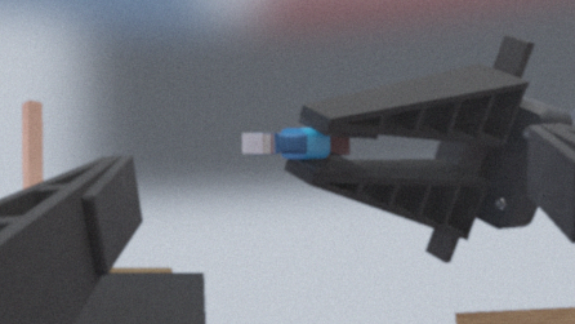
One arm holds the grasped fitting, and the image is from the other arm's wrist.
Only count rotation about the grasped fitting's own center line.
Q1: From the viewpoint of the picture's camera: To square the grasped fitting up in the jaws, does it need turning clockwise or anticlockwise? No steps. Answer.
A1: clockwise
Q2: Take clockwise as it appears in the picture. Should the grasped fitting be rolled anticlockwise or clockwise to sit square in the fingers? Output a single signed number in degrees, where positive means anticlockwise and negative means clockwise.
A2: -21.2
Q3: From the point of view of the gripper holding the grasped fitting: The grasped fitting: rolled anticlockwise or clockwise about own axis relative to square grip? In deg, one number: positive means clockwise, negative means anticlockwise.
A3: 21.2
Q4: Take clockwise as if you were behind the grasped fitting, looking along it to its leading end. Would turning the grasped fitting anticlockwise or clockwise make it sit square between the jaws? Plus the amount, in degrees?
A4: 21.2 degrees anticlockwise
